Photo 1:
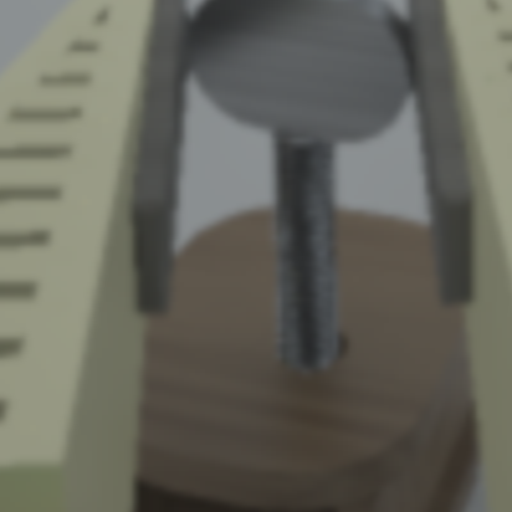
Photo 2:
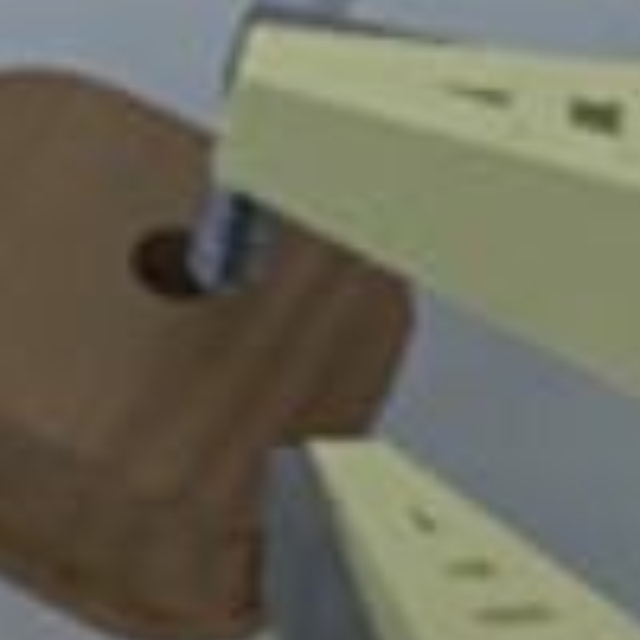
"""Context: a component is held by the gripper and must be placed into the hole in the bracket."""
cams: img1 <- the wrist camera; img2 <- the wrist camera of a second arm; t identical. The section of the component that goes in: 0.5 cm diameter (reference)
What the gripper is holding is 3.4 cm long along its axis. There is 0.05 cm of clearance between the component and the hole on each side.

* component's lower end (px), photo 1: [308, 353]
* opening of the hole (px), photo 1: [312, 345]
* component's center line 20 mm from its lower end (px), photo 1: [303, 142]
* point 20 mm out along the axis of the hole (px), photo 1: [304, 132]
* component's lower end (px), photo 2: [223, 262]
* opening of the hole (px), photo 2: [176, 263]
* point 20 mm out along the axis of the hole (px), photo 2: [219, 65]
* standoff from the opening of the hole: 1.4 mm
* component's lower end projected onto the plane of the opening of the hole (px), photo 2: [220, 275]
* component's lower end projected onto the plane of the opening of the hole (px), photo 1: [308, 368]
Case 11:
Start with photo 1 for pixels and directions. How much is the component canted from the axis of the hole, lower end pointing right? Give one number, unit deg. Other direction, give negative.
-1
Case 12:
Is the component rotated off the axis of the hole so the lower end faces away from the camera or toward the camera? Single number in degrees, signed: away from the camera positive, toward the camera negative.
3
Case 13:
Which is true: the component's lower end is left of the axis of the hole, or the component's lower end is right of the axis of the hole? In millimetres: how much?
0.4 mm left
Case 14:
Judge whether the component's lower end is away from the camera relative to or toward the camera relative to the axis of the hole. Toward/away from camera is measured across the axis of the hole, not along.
toward
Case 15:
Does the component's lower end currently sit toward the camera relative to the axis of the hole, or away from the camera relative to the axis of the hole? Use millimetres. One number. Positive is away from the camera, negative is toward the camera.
-3.0
